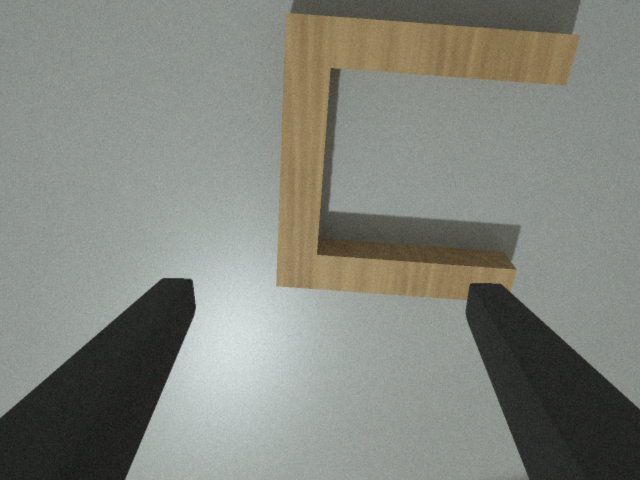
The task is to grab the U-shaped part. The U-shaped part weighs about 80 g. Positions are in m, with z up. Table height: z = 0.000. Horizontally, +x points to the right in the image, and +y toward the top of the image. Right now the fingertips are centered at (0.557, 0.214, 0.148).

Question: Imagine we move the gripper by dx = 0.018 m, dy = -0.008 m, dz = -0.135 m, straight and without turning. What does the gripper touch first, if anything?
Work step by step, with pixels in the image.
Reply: Path of the gripper's tip: (330, 296) to (370, 163)
Height above the table: 0.148 m to 0.013 m
After 0.129 m, a finger hits the U-shaped part at (303, 158).
Answer: The U-shaped part

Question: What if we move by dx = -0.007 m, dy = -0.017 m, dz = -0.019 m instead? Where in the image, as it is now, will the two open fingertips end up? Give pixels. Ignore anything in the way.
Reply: (194, 312) and (415, 316)

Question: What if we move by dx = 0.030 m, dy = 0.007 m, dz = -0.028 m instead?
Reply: (331, 217) and (557, 220)

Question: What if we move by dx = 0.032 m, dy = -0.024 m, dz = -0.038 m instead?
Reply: (337, 298) and (531, 301)

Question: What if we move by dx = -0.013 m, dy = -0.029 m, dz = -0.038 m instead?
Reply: (194, 312) and (382, 315)
